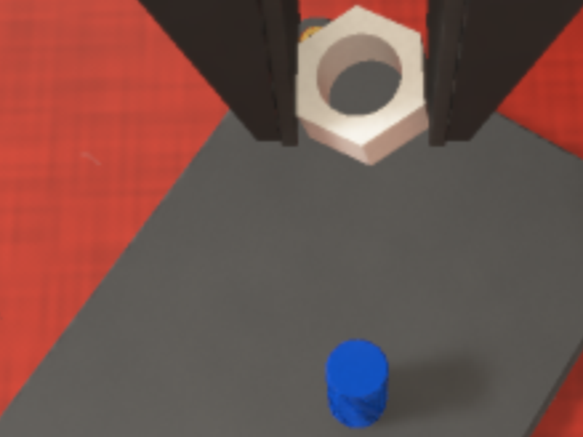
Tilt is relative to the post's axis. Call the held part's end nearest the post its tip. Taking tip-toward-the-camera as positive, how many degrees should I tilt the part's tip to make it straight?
8 degrees

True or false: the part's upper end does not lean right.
true

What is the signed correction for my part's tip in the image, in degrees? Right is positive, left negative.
-8°

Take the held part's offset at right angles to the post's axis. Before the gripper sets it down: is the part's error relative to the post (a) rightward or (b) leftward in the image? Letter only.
a

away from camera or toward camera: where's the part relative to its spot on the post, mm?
away from camera, 21.3 mm
